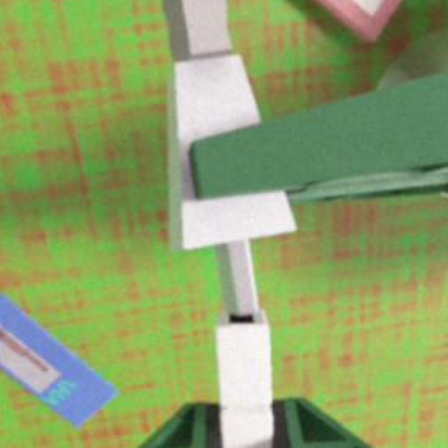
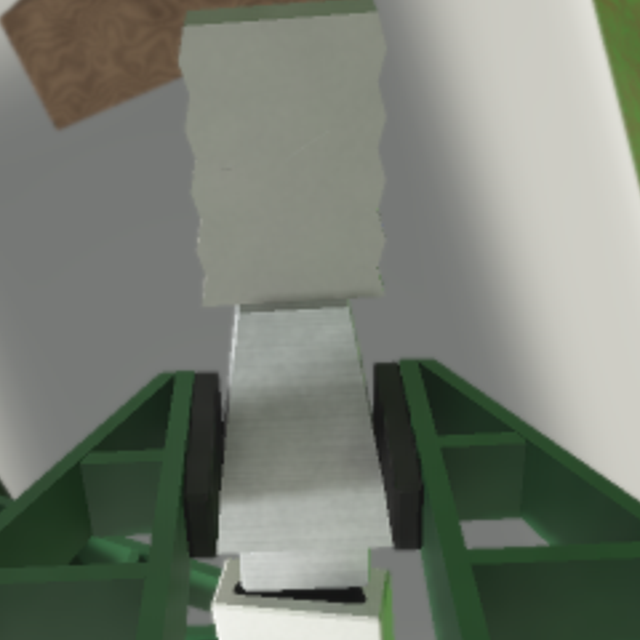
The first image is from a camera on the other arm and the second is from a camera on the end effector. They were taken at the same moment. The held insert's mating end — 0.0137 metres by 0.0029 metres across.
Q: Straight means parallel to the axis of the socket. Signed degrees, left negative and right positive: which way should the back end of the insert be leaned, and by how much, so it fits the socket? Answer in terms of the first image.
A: +6°
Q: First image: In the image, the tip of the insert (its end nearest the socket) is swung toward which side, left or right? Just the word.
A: right
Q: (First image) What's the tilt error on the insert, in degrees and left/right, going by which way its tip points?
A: 6° right
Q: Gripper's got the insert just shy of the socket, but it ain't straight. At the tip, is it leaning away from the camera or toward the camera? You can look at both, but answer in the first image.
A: Toward
